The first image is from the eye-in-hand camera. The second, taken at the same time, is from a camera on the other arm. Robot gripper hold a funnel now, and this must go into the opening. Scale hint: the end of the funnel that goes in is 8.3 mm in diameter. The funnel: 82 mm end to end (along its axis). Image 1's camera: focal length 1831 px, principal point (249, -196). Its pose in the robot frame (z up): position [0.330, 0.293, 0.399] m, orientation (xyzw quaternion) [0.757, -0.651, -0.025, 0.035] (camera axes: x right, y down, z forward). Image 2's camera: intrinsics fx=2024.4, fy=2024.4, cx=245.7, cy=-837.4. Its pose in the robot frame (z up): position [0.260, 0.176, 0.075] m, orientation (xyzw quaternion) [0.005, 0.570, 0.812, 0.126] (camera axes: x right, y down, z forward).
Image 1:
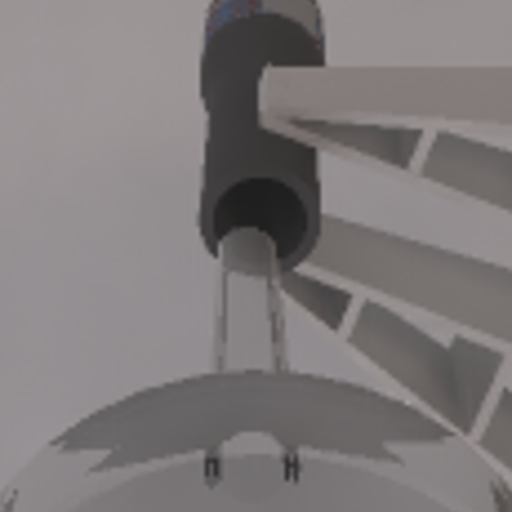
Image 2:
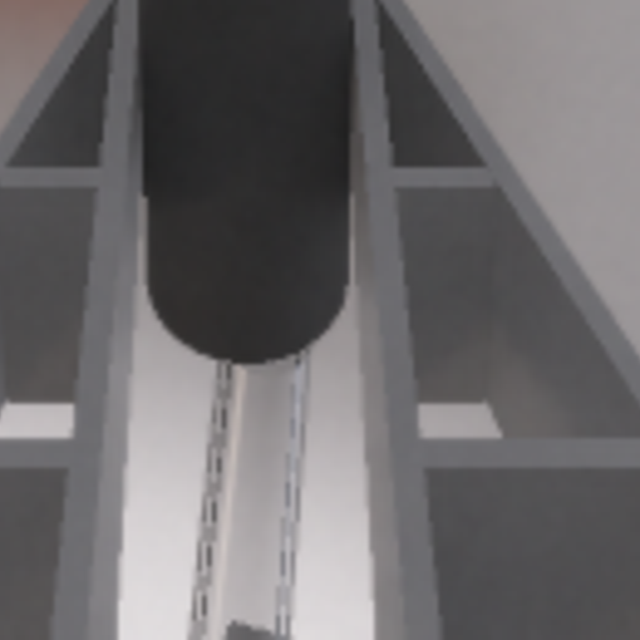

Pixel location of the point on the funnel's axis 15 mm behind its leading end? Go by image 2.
(252, 490)
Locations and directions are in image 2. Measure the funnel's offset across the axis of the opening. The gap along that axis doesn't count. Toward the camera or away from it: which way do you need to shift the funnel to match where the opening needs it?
Toward
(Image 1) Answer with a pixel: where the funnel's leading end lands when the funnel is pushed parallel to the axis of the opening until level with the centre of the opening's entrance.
(247, 228)
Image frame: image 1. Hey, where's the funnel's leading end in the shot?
(247, 255)
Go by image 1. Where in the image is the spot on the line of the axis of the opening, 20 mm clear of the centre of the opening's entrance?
(258, 308)
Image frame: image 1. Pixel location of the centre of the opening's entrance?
(260, 221)
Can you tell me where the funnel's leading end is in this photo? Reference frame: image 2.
(266, 334)
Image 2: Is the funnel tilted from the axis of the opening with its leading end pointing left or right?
right
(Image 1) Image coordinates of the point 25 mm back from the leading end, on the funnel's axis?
(249, 359)
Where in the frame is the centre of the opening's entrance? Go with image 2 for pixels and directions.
(247, 274)
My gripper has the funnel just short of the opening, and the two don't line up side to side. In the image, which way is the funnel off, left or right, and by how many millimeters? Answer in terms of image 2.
Right, 1.3 mm
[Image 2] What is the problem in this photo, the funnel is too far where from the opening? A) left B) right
B
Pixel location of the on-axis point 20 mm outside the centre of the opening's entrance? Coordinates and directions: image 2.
(249, 486)
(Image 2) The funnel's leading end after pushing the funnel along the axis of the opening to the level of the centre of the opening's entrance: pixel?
(266, 262)
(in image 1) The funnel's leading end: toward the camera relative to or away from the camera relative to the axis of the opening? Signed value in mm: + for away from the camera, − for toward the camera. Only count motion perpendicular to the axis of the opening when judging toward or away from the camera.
0.9
